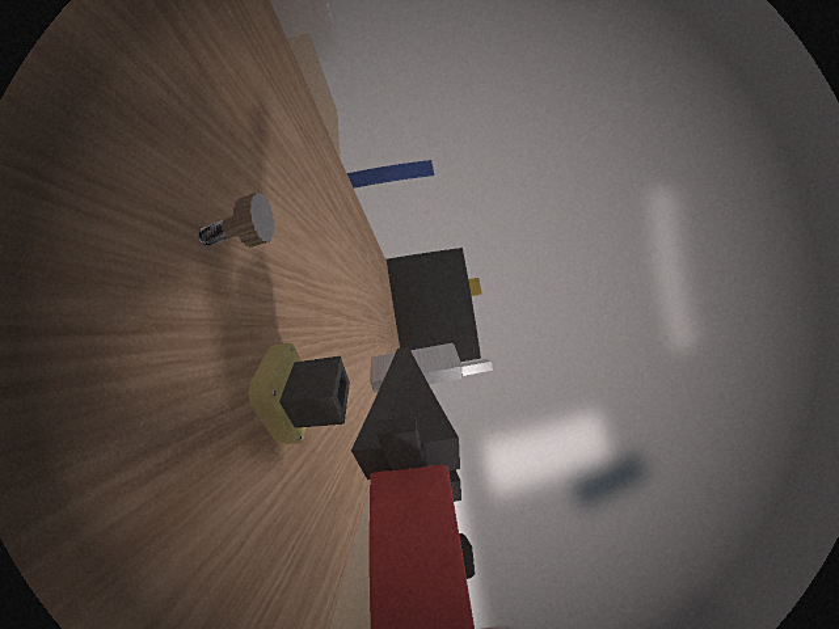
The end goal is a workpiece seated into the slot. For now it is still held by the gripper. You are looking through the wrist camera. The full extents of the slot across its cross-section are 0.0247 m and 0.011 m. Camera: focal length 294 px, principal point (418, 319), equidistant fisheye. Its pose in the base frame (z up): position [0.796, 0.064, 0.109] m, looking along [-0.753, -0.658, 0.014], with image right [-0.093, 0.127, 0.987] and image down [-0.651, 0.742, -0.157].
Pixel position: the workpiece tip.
(372, 374)

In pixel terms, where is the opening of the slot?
(342, 388)

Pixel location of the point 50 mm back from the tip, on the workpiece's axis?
(455, 360)

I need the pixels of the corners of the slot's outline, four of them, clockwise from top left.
(342, 368), (346, 381), (342, 409), (337, 396)

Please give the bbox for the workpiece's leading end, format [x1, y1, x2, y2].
[370, 359, 373, 391]

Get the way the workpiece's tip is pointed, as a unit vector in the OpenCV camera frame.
[-0.98, 0.17, -0.03]

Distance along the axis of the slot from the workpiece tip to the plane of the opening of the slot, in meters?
0.0194 m

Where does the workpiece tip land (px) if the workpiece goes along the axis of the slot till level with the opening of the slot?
(340, 379)

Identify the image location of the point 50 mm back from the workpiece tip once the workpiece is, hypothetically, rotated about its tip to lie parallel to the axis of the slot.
(455, 361)

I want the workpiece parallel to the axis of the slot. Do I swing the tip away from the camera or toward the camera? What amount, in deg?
Away, 1°

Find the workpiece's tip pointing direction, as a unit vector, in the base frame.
[0.00, 0.02, -1.00]

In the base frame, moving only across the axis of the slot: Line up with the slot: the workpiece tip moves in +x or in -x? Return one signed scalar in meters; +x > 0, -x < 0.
-0.0029

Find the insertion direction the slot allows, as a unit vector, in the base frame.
[0.00, 0.00, -1.00]

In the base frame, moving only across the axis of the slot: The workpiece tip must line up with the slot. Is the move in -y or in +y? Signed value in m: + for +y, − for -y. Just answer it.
0.0052

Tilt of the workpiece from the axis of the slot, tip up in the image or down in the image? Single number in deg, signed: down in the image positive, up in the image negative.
1

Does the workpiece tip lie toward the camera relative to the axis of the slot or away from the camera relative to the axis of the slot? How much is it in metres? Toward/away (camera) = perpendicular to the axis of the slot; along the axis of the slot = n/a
Can't tell exactly from this view: somewhere between 0.0080 m toward and 0.0040 m away. A closer look or another angle would help.

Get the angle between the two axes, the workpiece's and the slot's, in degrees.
1°
